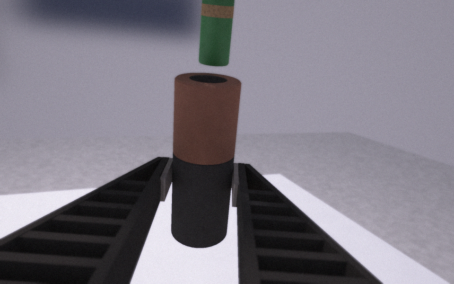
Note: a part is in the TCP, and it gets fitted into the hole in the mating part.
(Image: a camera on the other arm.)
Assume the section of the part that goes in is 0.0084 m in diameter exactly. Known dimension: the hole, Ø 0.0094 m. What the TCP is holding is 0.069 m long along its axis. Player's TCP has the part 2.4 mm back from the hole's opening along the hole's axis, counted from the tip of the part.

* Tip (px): (213, 63)
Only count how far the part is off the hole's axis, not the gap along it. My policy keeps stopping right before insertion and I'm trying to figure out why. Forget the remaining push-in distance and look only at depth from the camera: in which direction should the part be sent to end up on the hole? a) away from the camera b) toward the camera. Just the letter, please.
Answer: b
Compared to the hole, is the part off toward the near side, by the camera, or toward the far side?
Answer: Toward the far side, 10.2 mm.
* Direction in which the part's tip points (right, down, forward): [-0.09, 0.91, 0.41]
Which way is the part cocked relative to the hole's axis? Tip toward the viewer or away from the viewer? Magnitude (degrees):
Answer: Away, 2.3°
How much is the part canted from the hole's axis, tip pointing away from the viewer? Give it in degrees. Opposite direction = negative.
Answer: 2.3
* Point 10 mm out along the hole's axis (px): (210, 37)
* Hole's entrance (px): (208, 78)
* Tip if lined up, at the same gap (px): (208, 69)
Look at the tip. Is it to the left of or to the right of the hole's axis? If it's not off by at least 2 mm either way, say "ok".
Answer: ok
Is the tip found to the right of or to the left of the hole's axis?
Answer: Right
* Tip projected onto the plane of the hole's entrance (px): (213, 71)
